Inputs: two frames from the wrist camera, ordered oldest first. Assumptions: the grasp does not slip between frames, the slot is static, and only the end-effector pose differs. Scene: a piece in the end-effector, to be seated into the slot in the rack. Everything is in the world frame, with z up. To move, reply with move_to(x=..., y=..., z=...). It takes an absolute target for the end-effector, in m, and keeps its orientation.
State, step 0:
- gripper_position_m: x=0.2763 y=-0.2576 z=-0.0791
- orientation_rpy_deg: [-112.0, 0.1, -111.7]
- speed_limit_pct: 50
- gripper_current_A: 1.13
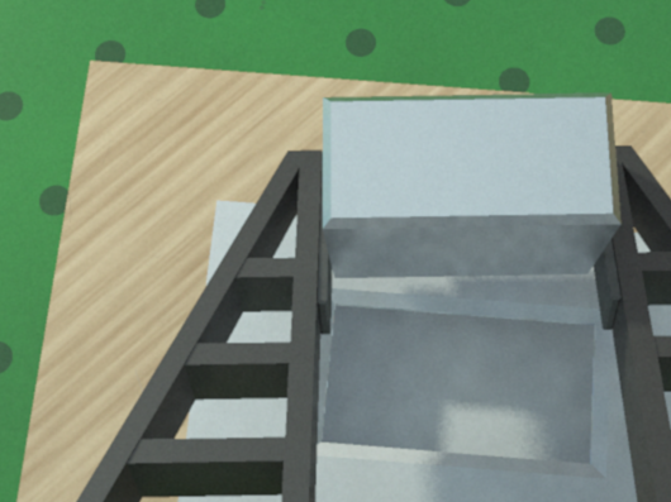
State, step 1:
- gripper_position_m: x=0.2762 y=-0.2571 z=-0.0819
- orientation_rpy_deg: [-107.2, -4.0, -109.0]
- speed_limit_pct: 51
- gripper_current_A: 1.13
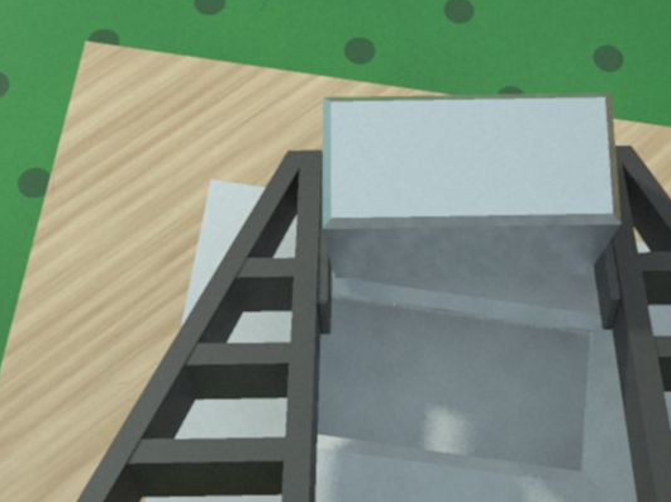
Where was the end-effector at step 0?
x=0.2763 y=-0.2576 z=-0.0791

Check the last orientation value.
[-107.2, -4.0, -109.0]
